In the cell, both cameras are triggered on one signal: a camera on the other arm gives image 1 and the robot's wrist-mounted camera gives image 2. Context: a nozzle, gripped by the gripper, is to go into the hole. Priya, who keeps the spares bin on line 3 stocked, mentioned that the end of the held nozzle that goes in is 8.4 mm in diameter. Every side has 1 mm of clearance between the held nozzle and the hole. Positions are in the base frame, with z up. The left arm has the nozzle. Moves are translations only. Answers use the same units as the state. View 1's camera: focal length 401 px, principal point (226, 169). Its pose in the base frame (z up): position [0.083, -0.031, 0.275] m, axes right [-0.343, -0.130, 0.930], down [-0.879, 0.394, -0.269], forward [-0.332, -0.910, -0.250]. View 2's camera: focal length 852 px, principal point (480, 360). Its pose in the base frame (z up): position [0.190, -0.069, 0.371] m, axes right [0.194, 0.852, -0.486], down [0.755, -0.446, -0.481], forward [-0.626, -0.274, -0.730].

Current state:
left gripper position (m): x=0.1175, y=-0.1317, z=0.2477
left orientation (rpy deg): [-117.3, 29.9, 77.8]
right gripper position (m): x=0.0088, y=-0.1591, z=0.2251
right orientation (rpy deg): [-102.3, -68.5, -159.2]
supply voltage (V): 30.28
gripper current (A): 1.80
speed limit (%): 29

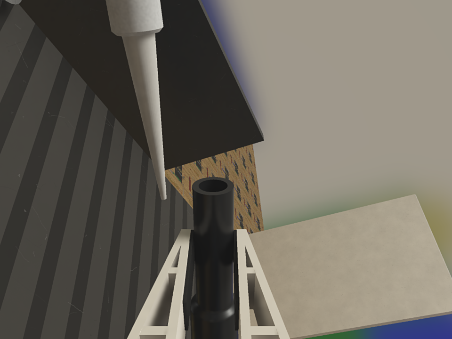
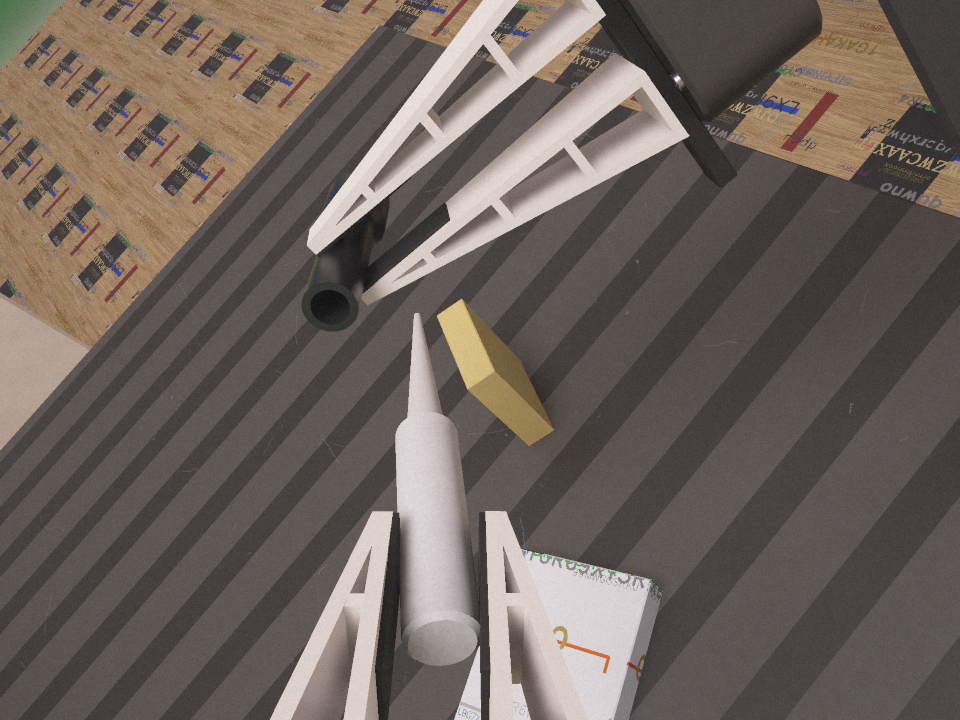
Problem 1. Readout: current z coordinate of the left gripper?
0.2477 m

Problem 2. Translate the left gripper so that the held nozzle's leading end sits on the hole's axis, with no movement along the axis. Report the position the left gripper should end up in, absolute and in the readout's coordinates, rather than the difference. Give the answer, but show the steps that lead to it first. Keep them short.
Now at x=0.1175, y=-0.1317, z=0.2477
Move by x=-0.0043, y=-0.0194, z=0.0116
x: 0.1175 - 0.0043 = 0.1132
y: -0.1317 - 0.0194 = -0.1511
z: 0.2477 + 0.0116 = 0.2593
=> x=0.1132, y=-0.1511, z=0.2593
